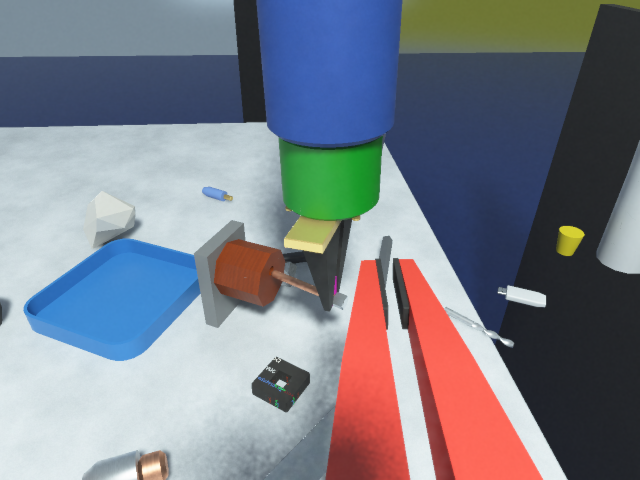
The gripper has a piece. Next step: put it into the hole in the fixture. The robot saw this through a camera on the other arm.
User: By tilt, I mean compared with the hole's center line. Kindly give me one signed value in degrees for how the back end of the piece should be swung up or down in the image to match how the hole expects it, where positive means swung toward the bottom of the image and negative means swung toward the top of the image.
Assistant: -6°
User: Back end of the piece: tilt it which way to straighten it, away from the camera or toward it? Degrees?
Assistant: Away from the camera, 3°
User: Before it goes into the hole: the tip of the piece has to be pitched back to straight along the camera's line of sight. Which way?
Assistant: Toward the lens
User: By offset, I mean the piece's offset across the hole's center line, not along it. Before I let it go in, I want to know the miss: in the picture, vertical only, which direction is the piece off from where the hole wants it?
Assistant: Down
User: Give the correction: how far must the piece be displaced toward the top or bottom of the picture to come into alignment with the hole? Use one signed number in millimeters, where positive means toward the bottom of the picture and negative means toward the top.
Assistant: -1 mm
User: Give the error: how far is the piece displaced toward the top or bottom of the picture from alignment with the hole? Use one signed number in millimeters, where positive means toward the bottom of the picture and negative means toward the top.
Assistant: +1 mm
